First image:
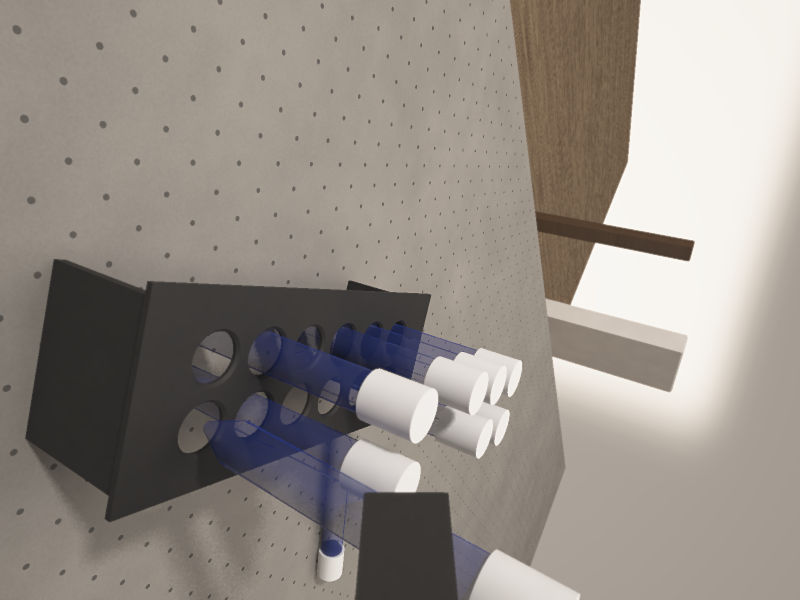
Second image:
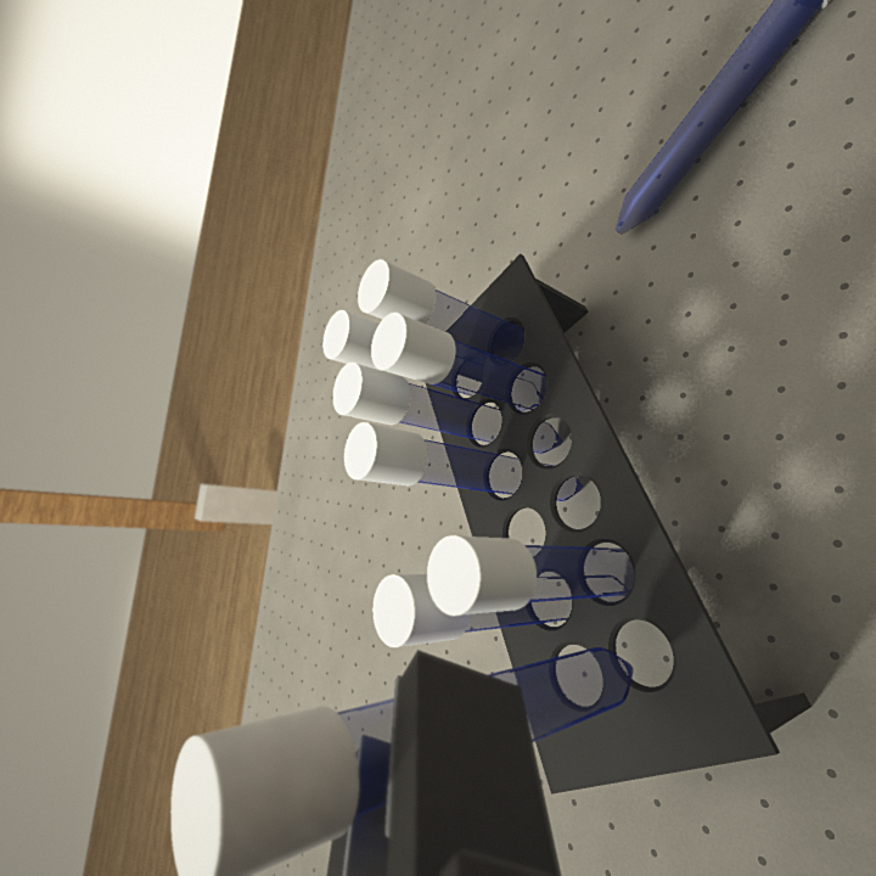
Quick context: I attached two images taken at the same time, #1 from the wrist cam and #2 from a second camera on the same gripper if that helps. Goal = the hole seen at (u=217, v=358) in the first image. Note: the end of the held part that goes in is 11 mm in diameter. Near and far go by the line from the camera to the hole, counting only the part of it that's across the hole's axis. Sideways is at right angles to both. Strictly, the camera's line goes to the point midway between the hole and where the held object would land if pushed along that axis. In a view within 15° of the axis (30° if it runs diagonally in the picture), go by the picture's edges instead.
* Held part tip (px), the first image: (207, 426)
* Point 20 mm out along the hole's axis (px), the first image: (278, 385)
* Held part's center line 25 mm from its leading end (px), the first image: (283, 470)
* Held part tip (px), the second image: (627, 669)
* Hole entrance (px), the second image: (575, 675)
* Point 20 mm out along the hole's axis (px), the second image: (520, 689)
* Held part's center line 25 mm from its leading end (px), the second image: (560, 691)
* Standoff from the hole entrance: 3 mm
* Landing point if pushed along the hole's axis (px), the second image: (635, 667)
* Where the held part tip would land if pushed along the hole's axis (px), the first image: (198, 421)
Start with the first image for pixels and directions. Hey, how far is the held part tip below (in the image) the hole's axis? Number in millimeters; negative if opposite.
+15
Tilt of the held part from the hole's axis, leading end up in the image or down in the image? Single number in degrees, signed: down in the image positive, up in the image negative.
-2
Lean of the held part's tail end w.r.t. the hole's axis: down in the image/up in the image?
Down
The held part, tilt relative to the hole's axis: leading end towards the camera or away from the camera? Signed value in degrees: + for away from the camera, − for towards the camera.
+1
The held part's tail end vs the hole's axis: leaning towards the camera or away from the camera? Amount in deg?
1 deg towards
